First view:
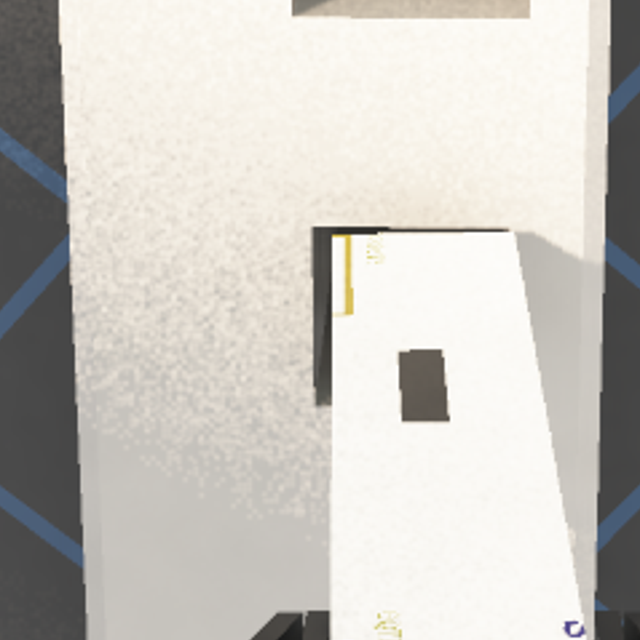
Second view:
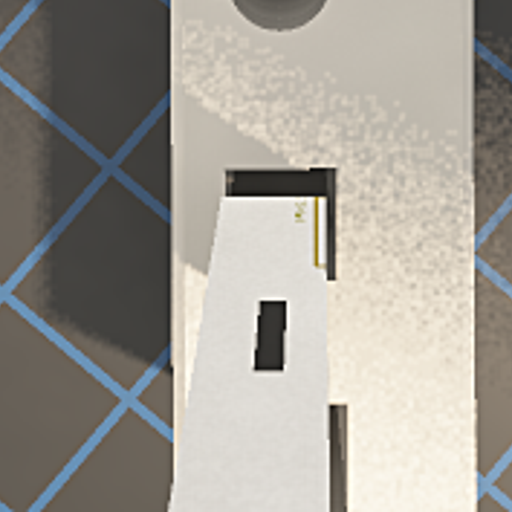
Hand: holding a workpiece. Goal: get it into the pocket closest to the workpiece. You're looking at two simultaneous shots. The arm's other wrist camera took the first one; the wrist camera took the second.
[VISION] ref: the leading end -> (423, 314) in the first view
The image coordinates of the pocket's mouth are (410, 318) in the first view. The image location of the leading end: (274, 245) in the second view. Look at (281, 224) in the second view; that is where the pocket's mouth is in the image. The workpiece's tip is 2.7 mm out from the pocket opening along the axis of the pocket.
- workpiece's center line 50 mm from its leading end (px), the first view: (447, 610)
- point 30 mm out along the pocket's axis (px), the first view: (403, 478)
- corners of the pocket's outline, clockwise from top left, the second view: (224, 169), (336, 168), (337, 280), (225, 281)
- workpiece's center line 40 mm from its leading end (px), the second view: (259, 460)
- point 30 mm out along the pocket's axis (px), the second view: (284, 363)
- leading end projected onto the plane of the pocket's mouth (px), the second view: (273, 235)
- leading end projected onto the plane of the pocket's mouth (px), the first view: (424, 301)
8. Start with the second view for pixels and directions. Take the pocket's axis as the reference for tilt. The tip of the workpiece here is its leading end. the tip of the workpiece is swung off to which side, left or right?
right
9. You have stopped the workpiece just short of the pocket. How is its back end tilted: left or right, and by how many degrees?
Left, 3°
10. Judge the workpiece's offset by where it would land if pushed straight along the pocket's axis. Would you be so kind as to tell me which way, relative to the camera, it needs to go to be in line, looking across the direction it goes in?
Toward the camera
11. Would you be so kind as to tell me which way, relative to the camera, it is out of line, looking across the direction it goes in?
Away from the camera
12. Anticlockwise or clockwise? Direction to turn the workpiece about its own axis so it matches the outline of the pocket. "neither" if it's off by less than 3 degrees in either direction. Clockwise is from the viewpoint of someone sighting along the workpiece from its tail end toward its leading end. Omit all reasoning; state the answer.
neither
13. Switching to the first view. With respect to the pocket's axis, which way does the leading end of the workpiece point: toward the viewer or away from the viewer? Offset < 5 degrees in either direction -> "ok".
ok
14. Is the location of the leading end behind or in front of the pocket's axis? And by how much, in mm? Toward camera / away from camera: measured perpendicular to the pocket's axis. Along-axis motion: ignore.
in front, 2 mm
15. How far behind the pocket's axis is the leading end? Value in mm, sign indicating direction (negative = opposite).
-2
